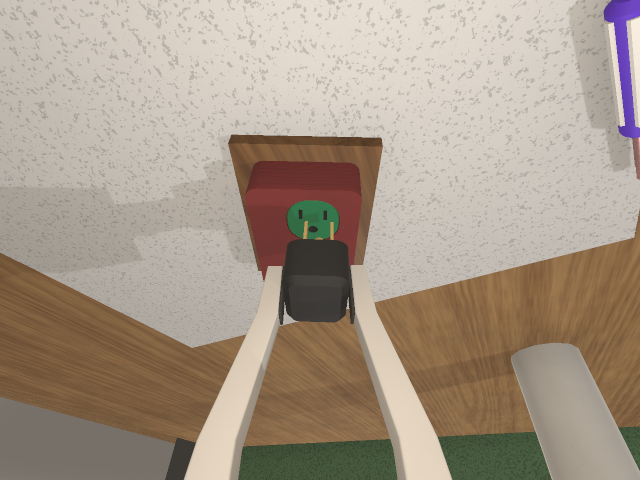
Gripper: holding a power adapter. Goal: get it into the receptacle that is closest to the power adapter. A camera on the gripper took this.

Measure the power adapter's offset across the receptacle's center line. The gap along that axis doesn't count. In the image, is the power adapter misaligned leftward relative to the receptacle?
No

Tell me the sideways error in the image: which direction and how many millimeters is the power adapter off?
Right, 3.5 mm
